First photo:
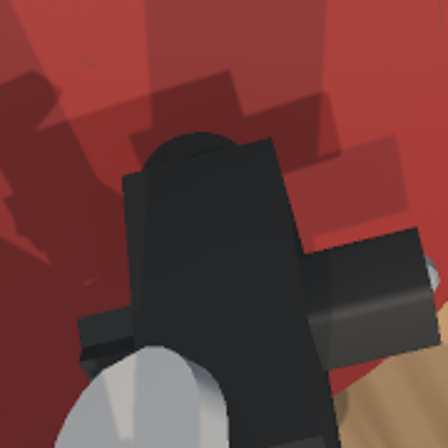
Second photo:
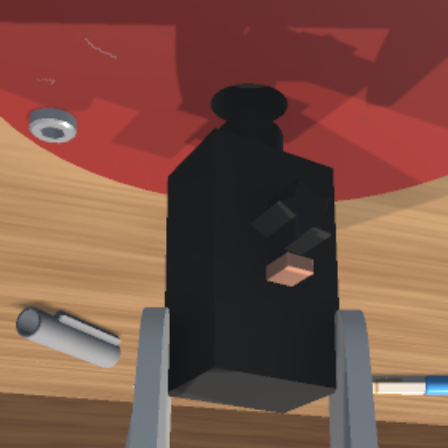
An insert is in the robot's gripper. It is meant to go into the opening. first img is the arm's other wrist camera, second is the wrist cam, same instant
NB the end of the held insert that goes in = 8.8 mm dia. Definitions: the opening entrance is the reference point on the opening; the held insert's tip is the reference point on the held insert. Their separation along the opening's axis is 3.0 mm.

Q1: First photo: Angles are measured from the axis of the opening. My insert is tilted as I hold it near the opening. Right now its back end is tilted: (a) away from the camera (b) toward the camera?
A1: a

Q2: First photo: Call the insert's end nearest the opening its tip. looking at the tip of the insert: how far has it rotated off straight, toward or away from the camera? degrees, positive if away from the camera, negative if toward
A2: -2°

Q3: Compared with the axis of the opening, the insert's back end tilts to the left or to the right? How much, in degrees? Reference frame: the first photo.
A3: Left, 4°

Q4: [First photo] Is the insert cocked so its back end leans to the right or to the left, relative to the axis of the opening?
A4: Left

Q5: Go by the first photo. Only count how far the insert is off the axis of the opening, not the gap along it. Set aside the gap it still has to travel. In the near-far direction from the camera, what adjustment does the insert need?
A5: Move it farther from the camera.

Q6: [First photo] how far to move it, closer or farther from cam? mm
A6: farther, 1.3 mm

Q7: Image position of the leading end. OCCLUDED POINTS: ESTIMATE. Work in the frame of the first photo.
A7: (215, 185)

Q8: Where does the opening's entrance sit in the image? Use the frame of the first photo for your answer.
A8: (195, 177)

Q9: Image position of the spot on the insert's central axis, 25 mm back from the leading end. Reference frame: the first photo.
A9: (245, 409)

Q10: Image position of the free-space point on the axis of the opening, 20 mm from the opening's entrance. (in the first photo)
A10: (231, 337)

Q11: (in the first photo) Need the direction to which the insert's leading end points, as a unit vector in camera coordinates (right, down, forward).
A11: [-0.10, -0.84, 0.53]

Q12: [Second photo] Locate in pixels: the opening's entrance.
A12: (249, 105)

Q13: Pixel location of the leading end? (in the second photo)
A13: (249, 134)

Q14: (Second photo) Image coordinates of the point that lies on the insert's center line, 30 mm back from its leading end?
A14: (251, 351)

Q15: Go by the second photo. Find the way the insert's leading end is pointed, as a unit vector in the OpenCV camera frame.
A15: [-0.01, -0.96, 0.29]

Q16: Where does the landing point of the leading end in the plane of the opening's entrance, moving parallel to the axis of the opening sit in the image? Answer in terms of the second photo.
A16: (249, 113)

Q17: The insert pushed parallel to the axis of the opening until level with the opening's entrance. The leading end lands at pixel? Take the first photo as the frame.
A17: (210, 162)

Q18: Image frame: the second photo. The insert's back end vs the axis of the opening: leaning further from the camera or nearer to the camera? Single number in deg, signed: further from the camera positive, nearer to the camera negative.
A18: -5

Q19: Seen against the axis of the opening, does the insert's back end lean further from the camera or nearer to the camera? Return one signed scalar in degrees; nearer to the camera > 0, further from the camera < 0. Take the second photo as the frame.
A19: +5
